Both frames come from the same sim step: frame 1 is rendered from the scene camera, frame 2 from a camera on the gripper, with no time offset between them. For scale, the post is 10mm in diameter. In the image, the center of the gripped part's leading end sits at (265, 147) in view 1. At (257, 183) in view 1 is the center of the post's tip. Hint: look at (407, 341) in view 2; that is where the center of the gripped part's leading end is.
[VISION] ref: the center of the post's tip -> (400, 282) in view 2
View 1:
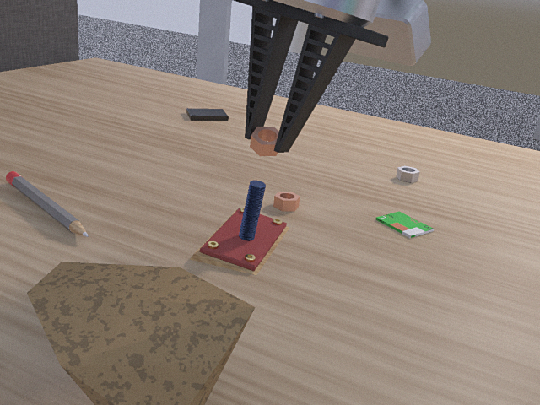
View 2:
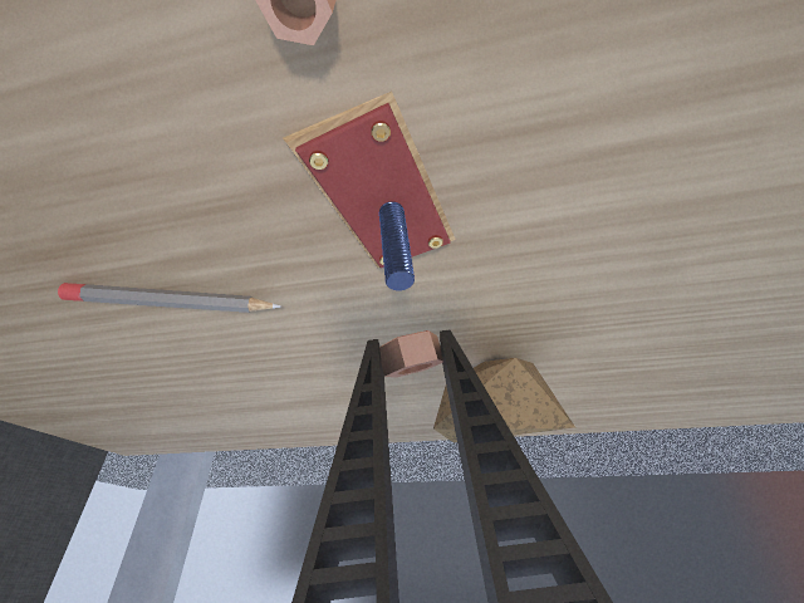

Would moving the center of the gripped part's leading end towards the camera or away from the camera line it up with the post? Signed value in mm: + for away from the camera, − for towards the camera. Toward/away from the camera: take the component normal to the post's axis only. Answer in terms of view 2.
0.0

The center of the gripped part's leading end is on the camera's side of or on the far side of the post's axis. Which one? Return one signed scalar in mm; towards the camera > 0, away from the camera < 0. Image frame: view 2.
0.0

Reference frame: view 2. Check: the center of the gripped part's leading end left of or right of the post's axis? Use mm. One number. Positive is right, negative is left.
0.0

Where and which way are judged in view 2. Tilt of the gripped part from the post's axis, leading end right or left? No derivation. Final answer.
Left

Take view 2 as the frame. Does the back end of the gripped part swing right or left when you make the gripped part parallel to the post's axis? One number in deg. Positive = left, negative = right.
8

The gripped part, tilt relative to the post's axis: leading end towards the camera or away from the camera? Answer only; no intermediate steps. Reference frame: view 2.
Towards

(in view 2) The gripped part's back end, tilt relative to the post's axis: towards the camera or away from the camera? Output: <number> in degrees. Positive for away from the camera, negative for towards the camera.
19
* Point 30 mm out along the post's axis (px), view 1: (268, 135)
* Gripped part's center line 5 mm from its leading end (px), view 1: (266, 140)
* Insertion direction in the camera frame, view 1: [-0.20, 0.89, 0.42]
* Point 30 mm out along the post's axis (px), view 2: (410, 362)
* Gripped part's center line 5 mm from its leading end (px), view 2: (412, 357)
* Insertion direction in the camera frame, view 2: [-0.10, -0.79, 0.60]
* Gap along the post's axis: 22.8 mm
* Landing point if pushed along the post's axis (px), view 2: (400, 282)
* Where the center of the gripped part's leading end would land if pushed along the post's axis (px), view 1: (258, 183)
